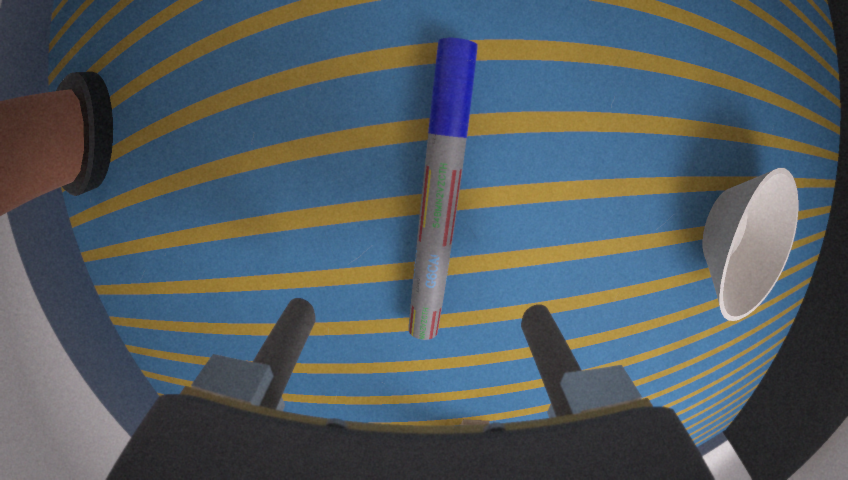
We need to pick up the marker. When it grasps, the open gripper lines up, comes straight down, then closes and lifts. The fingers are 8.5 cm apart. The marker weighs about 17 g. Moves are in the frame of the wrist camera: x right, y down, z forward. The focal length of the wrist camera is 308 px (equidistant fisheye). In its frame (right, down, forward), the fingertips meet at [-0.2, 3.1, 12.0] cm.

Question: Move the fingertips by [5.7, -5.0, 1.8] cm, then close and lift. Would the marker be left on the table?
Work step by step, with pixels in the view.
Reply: Open fingertips: [450, 195] and [612, 205]
Their height above the table: 0.4 cm
Way in: a finger hits the marker at [443, 185].
Answer: Yes

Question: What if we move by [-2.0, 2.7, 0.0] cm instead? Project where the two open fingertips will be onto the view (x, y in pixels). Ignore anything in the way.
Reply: [278, 369] and [470, 382]

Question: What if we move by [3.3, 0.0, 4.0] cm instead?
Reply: [401, 298] and [555, 298]

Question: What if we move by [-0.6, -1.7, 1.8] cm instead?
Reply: [314, 269] and [498, 274]
